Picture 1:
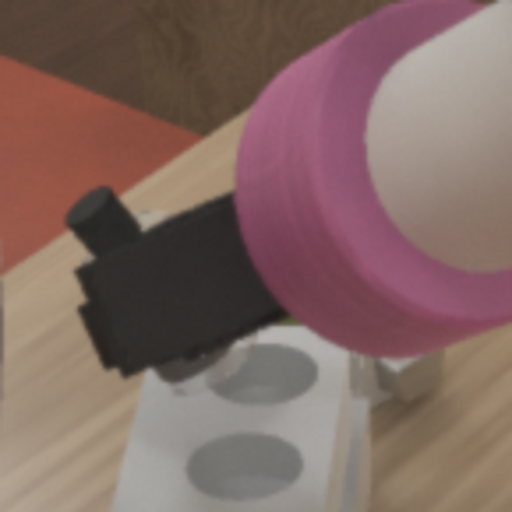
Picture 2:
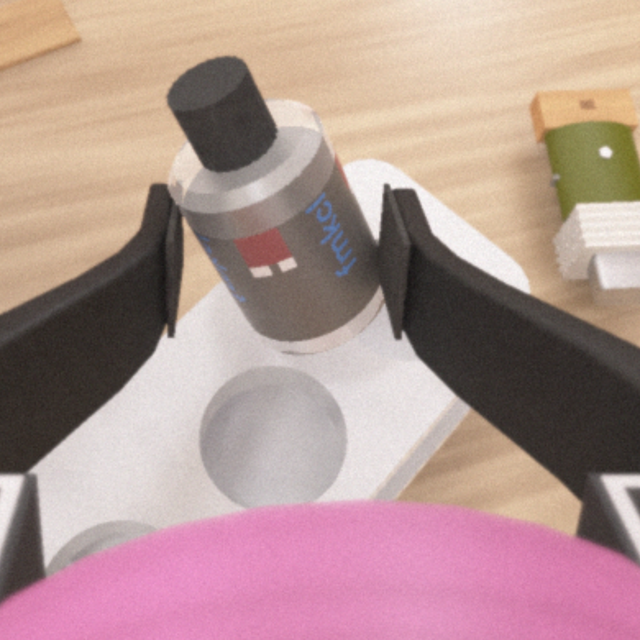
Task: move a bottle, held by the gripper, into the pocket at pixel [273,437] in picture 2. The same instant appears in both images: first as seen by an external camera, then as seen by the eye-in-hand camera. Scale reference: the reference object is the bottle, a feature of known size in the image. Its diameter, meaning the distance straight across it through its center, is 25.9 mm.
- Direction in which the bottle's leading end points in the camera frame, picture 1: [0.60, 0.66, 0.46]
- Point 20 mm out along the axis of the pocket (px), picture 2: (278, 404)
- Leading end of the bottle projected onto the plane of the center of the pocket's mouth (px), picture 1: (223, 416)
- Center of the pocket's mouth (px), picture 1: (244, 466)
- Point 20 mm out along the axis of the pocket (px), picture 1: (239, 393)
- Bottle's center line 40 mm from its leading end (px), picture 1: (113, 236)

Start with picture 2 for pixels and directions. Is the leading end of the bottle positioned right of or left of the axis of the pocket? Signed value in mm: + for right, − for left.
4

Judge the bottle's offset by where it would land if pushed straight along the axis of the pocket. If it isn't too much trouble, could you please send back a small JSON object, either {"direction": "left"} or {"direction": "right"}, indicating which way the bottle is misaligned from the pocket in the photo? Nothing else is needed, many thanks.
{"direction": "right"}

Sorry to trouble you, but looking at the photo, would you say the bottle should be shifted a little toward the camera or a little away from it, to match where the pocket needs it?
toward
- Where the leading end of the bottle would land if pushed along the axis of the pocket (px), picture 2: (316, 335)
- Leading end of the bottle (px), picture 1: (218, 360)
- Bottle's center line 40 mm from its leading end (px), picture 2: (232, 132)

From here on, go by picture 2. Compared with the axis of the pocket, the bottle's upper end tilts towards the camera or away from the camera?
Away

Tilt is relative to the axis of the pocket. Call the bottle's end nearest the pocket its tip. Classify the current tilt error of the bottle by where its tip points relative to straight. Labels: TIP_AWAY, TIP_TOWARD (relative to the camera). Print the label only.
TIP_TOWARD
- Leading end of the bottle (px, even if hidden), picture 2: (323, 303)

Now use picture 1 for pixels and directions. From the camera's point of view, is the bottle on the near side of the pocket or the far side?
The far side.

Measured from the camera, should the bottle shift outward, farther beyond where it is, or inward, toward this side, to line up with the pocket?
Inward
